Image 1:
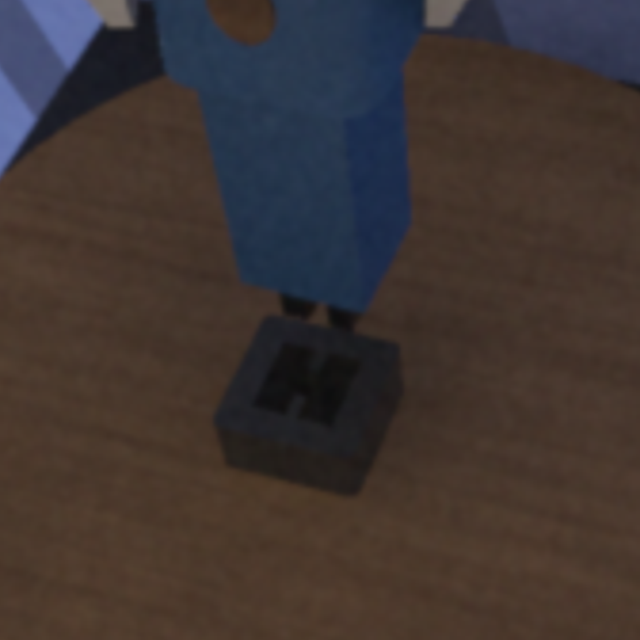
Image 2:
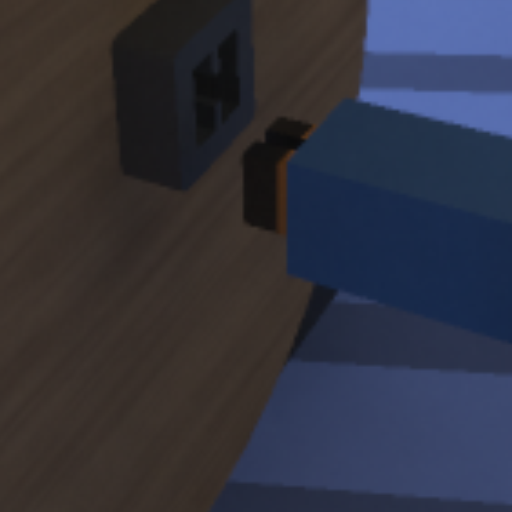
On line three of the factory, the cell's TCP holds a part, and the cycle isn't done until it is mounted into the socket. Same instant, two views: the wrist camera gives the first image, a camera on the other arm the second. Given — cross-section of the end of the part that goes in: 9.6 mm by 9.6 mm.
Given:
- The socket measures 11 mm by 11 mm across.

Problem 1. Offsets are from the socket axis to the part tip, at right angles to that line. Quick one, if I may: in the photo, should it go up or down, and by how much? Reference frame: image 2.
Up, 8.0 mm

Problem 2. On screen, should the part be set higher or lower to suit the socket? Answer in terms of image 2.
higher

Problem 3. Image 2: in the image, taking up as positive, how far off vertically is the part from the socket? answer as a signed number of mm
-8.0 mm

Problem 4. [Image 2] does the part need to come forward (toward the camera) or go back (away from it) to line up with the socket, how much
forward, 5.2 mm

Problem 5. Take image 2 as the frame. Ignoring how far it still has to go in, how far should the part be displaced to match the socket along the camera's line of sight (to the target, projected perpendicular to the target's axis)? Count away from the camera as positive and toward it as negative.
-5.2 mm
